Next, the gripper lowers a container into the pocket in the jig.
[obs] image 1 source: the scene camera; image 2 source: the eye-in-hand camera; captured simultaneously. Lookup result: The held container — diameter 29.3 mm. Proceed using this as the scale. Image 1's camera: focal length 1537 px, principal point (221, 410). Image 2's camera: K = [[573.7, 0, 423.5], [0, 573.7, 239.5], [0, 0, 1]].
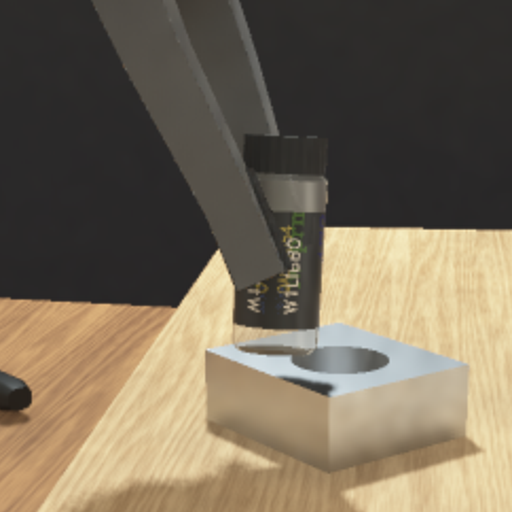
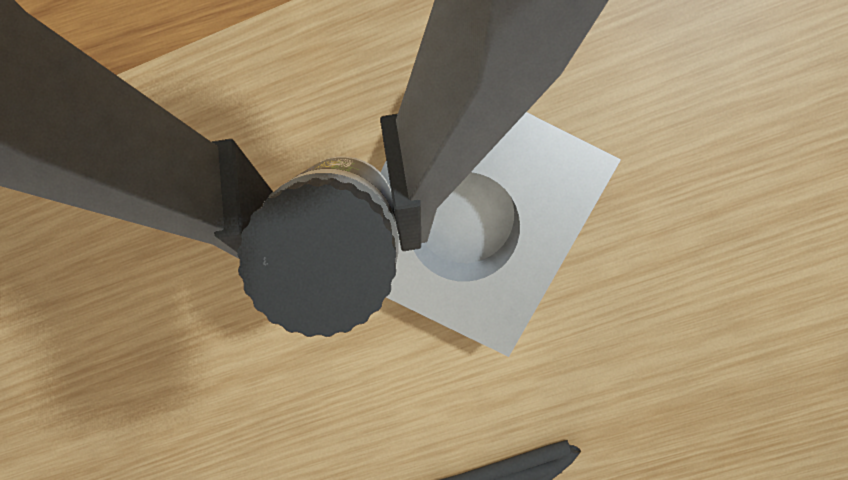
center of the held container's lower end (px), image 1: (274, 350)
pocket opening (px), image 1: (339, 359)
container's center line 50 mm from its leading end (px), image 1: (282, 202)
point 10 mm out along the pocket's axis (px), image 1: (340, 332)
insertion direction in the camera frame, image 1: [0.01, 0.95, 0.31]
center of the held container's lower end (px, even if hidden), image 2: (344, 205)
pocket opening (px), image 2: (463, 227)
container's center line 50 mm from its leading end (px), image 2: (329, 238)
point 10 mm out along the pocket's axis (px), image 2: (463, 234)
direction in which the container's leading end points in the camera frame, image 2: [-0.07, -0.20, 0.98]
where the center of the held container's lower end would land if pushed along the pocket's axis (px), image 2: (351, 199)
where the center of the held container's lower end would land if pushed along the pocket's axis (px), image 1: (274, 382)
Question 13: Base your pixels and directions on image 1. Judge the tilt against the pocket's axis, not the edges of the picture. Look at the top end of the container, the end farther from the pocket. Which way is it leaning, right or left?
Right
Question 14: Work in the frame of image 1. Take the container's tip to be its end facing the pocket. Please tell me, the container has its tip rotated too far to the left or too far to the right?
Too far to the left.
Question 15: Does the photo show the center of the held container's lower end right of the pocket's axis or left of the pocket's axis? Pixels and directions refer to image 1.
left
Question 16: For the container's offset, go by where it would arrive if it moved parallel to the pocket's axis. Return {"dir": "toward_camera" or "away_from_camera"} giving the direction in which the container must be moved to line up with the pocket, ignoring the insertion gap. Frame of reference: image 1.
{"dir": "away_from_camera"}
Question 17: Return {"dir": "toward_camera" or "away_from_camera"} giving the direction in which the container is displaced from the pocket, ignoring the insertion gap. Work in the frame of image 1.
{"dir": "toward_camera"}
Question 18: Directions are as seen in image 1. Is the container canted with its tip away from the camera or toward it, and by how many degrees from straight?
Tip toward the camera, 8°
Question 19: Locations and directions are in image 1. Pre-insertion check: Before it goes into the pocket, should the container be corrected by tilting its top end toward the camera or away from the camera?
Its top end should be tilted 8° toward the camera.
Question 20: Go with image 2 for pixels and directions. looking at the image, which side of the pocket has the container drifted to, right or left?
left
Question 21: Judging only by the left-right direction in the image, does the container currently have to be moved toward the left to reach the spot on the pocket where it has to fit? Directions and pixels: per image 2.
No
